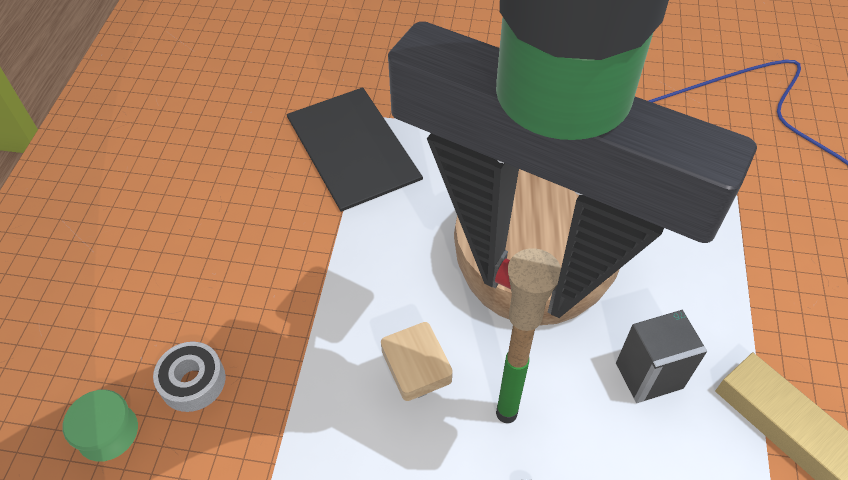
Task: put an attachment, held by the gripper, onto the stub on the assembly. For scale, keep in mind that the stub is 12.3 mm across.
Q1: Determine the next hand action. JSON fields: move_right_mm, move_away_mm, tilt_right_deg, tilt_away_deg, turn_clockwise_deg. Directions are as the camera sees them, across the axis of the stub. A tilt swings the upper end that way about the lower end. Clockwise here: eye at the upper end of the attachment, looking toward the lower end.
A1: {"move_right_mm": 0.3, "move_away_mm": -0.2, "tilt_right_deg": 0, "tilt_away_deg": 0, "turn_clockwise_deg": 0}
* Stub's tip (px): [524, 324]
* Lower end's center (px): [525, 316]
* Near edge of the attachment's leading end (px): [522, 330]
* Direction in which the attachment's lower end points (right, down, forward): [0.01, 0.58, 0.81]
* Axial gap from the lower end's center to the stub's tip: 8.0 mm
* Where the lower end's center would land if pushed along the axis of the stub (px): [524, 323]
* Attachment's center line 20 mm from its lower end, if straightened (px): [529, 296]
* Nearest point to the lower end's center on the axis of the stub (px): [526, 316]
